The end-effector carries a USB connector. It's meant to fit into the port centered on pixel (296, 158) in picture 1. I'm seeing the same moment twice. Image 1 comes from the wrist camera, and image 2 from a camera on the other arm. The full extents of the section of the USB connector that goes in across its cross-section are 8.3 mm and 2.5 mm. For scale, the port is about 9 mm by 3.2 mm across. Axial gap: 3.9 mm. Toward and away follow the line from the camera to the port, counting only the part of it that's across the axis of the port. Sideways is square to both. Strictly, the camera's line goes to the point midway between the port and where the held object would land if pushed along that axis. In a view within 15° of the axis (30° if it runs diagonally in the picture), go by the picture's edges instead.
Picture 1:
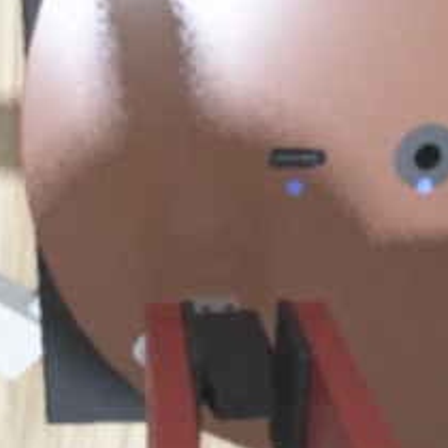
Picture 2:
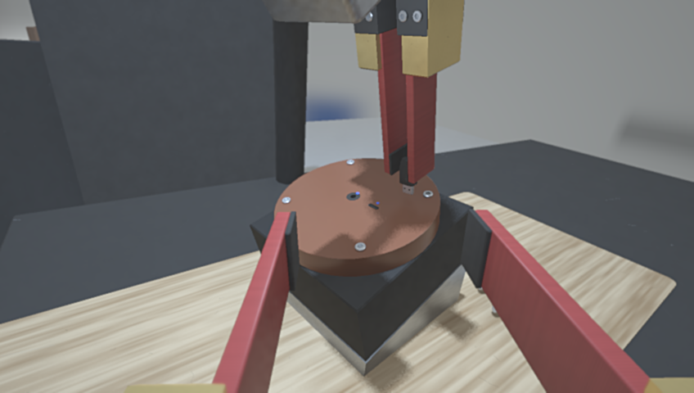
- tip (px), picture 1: (213, 302)
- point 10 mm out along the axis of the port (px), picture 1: (310, 178)
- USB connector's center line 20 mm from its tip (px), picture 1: (238, 383)
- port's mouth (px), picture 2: (373, 206)
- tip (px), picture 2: (408, 192)
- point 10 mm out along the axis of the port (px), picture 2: (372, 194)
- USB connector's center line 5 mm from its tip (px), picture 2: (408, 186)
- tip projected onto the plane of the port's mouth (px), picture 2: (408, 197)
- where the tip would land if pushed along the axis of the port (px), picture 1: (211, 292)
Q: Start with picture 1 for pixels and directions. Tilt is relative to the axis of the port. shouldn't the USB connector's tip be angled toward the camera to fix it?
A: no
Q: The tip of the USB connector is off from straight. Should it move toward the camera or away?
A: away
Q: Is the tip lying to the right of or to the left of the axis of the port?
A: left
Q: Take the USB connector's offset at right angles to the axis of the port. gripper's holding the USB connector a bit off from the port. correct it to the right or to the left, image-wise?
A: to the right
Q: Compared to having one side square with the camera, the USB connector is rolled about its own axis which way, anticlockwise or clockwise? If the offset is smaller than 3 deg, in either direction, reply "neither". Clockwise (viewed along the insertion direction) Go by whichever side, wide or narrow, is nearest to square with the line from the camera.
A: clockwise
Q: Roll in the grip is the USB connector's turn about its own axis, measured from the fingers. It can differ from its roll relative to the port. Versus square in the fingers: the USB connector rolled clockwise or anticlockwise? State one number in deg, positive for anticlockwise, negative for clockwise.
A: 0
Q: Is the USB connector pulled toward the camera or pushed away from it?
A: pushed
